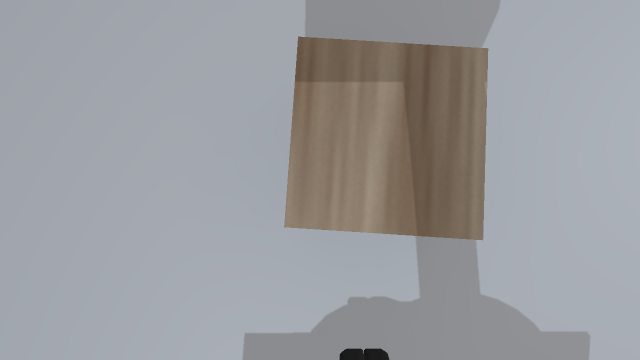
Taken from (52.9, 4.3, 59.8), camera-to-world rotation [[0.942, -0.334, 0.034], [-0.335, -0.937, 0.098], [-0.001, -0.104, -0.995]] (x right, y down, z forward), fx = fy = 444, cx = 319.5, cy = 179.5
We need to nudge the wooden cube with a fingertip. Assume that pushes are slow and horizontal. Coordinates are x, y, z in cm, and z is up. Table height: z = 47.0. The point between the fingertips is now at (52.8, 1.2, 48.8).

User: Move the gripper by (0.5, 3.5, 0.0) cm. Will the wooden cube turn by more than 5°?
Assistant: Yes
